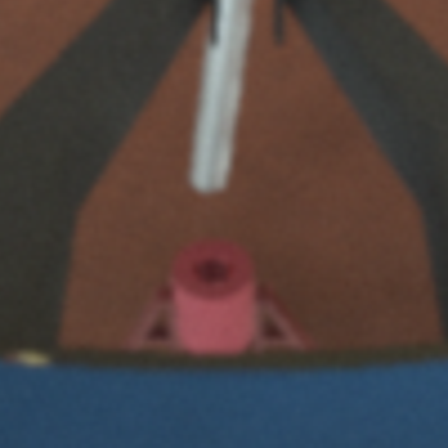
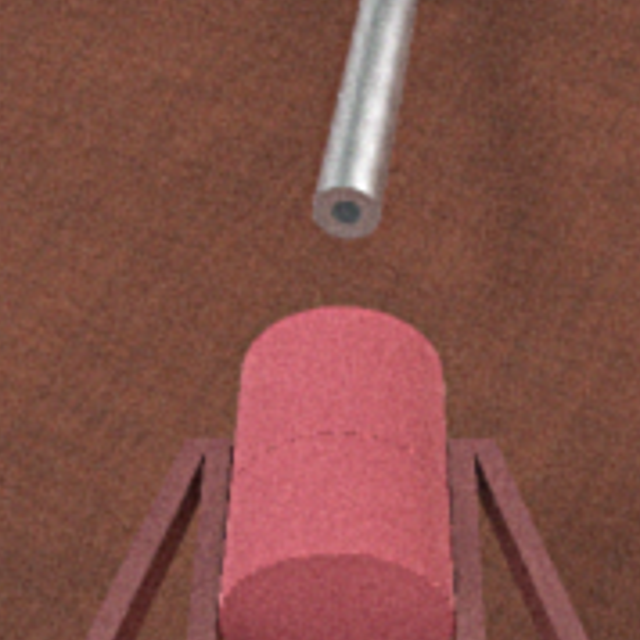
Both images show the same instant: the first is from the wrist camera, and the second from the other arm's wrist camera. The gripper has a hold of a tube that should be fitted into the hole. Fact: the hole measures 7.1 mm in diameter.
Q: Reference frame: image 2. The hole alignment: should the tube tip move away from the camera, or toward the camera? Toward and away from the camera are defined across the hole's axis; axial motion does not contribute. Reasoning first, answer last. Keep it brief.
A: Image 2: tip at [346, 212], hole at [342, 379]
Image 1: tip at [208, 178], hole at [212, 269]
Let g be the gap along the axis, d the offset away from image 2's camera, and s the offset to the right in image 2
s ≈ 0.0 mm
In image 2 it looks 16.7 mm out along the axis: 0.73 g - 0.69 d = 16.7
In image 1 it looks 18.6 mm out along the axis: 0.6 g + 0.8 d - 0.02 s = 18.6
Solving: g = 26.2 mm, d = 3.6 mm
Answer: Toward
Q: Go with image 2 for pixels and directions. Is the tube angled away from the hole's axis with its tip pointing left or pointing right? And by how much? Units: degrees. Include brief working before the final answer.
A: Tip at [346, 212]
30 mm back along its center line: [380, 47]
If it were straight, that would be at [350, 48]
The difference has a component of 29.9 px right
At about 8.55 px/mm, that's 29.9 / 8.55 = 3.5 mm
Its back end leans asin(3.5 / 30) = 7° that way, so its tip points left
Answer: Left, 7°
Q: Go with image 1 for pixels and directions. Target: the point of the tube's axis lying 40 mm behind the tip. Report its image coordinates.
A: [228, 28]
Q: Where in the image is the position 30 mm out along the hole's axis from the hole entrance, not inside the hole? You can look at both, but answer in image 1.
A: [208, 179]
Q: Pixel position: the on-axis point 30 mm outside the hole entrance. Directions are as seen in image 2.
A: [347, 162]
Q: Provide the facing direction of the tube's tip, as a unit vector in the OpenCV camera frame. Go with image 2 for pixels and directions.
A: [-0.12, 0.67, -0.73]
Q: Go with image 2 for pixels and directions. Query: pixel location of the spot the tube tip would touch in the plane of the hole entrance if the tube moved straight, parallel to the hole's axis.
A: [341, 407]
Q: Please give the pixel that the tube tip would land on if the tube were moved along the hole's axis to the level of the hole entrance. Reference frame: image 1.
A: [212, 256]
